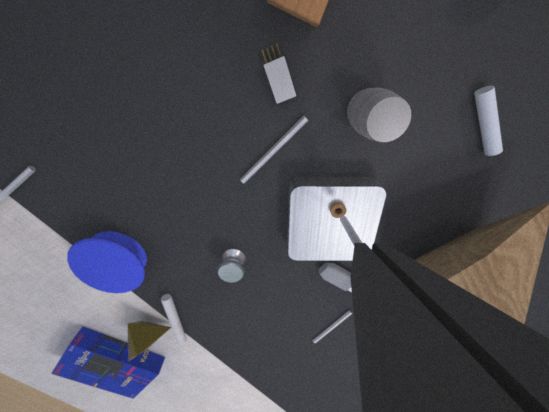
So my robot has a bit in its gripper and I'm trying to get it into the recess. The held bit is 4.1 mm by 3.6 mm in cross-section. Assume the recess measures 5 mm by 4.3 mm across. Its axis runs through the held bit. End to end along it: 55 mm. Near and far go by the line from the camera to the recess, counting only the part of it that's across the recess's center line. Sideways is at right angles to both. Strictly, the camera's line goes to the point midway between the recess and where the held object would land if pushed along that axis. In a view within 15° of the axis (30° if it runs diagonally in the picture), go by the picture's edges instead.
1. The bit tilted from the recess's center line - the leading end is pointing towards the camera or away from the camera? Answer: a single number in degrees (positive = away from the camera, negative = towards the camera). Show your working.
Leading end at (342, 218)
20 mm back along its center line: (352, 234)
If it were straight, that would be at (352, 239)
The difference has a component of 4.1 px towards the camera
At about 1.54 px/mm, that's 4.1 / 1.54 = 2.7 mm
Its tail end leans asin(2.7 / 20) = 8° that way, so its leading end points away from the camera
Final answer: 8
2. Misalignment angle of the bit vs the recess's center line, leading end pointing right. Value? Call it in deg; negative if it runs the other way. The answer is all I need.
-3
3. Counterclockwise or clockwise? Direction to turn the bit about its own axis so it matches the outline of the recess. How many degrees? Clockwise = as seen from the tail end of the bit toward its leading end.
Hard to tell from this view: probably between 9° clockwise and 33° counterclockwise. A closer look or another angle would help.
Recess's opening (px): (338, 211)
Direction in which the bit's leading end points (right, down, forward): [0.01, -0.38, 0.93]
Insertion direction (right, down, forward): [0.00, -0.50, 0.86]
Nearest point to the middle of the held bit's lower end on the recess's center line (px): (342, 219)
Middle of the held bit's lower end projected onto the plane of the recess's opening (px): (339, 209)
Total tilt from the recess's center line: 8°
